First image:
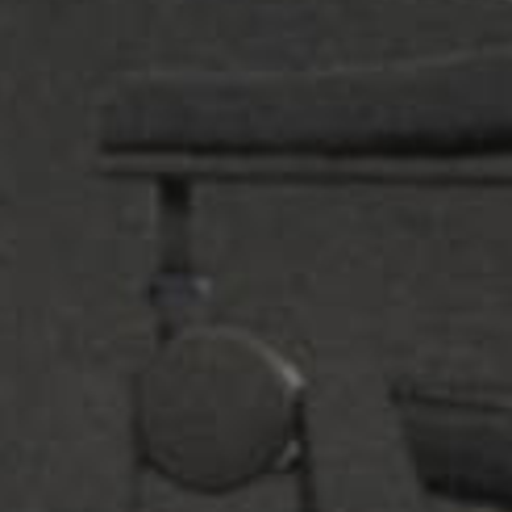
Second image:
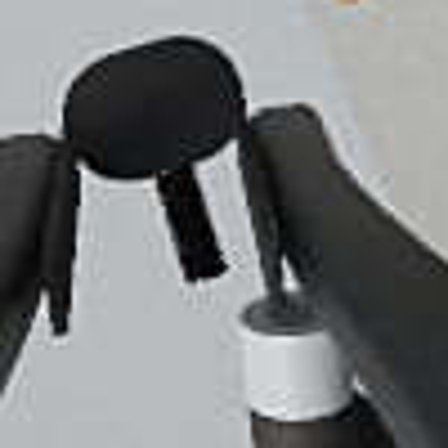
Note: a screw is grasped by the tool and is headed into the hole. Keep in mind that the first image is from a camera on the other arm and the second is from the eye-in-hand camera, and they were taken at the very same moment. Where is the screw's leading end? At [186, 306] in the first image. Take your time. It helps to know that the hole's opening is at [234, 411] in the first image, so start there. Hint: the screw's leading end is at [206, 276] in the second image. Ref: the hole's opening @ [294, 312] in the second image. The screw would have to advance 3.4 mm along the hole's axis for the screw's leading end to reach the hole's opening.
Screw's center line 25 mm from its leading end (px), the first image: [162, 272]
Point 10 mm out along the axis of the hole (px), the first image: [241, 412]
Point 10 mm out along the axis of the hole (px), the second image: [286, 224]
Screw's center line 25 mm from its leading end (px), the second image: [136, 51]
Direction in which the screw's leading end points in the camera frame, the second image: [0.30, 0.96, -0.01]
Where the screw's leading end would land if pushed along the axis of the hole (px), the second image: [209, 304]
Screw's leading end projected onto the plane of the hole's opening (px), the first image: [183, 304]
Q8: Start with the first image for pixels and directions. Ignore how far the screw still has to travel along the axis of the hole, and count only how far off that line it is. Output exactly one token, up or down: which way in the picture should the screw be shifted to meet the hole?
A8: down
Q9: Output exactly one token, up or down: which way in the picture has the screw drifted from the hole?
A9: up
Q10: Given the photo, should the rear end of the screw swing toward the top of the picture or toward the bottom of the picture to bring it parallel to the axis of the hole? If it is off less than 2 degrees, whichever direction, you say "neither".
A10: Down
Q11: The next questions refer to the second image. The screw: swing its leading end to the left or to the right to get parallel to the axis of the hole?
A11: Left
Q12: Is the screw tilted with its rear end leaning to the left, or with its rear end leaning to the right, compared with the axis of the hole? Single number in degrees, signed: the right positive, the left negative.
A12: -11.2
